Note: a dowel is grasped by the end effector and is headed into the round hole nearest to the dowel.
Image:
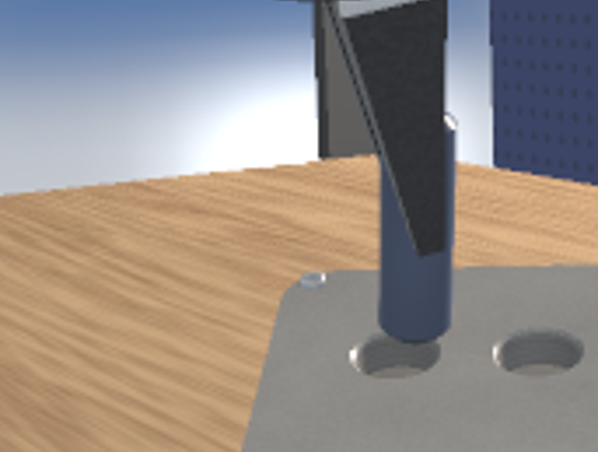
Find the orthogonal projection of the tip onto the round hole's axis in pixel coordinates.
(394, 335)
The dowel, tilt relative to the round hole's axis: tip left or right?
Left
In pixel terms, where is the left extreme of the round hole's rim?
(354, 357)
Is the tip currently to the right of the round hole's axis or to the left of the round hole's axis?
Right
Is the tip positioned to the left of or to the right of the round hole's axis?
Right
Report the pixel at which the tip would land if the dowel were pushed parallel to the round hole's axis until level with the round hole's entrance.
(415, 350)
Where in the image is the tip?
(414, 332)
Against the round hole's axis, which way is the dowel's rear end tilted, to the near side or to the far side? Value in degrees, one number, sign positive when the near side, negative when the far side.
-4
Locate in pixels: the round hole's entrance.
(395, 353)
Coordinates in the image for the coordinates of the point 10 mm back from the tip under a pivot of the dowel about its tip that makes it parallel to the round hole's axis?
(411, 283)
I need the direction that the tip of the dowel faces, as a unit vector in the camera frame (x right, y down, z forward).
[-0.03, 0.93, 0.38]
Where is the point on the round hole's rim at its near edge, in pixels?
(397, 376)
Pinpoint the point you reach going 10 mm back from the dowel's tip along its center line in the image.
(415, 280)
